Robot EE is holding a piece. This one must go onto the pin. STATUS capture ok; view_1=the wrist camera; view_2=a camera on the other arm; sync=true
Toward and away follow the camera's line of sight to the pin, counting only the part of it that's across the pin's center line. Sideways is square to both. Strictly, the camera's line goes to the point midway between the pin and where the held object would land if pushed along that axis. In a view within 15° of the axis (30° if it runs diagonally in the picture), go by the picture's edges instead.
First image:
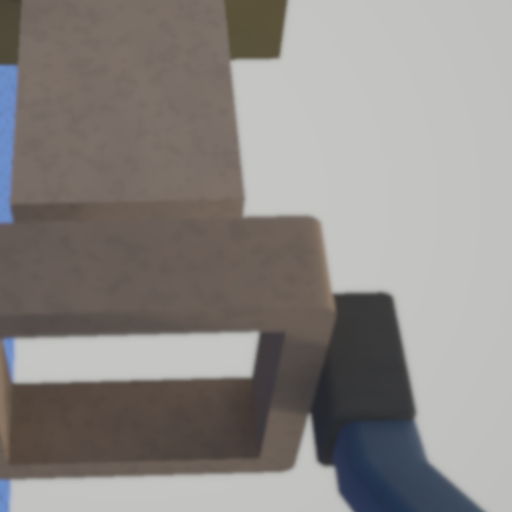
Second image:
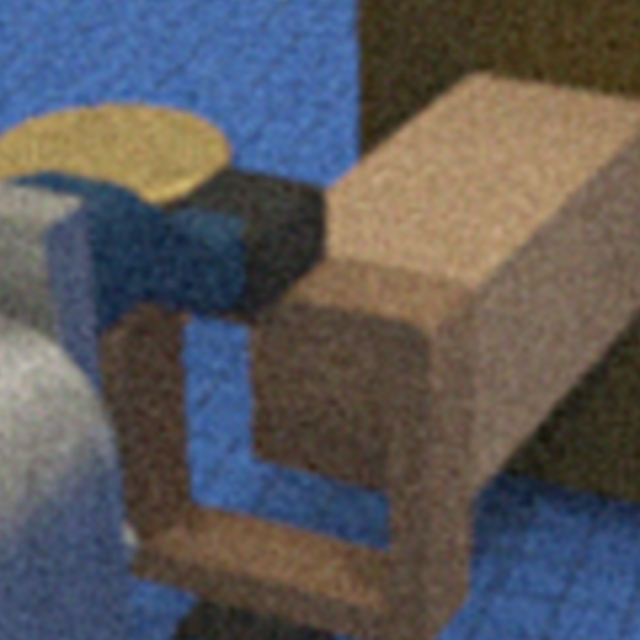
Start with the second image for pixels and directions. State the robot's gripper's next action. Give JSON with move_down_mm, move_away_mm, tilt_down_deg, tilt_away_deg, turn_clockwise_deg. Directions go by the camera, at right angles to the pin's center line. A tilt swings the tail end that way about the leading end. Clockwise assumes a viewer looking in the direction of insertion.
{"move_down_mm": 1.0, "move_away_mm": -0.8, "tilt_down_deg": 0, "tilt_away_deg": 1, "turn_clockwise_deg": 0}
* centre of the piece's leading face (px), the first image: (130, 318)
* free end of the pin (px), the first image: (129, 267)
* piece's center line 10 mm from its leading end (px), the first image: (132, 399)
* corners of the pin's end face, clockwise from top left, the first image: (9, 204), (245, 198), (230, 321), (30, 326)
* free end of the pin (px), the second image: (351, 384)
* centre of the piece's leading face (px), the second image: (307, 412)
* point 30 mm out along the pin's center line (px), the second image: (212, 514)
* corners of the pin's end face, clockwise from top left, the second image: (244, 254), (461, 300), (457, 512), (252, 460)
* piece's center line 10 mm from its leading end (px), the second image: (262, 455)
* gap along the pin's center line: 8 mm
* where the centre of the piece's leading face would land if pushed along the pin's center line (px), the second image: (340, 381)
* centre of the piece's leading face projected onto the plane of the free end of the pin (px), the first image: (129, 261)
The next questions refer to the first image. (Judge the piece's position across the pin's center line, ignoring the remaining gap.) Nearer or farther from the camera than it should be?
nearer
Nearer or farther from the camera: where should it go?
farther
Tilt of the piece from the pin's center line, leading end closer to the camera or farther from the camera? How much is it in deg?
closer, 1 deg
